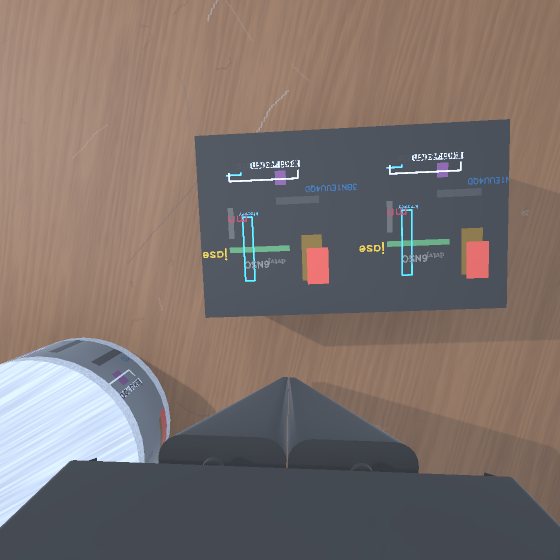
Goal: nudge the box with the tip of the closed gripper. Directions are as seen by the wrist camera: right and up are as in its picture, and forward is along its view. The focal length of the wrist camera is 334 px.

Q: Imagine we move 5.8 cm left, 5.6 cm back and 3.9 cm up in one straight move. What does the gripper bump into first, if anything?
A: Nothing

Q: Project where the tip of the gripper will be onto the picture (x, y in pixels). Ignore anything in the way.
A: [91, 318]

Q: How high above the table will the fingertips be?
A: 6.8 cm

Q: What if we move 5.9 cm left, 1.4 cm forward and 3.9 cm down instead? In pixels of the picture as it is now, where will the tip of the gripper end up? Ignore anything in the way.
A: [169, 458]

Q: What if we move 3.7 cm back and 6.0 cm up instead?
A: [291, 249]

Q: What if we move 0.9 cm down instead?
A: [288, 407]
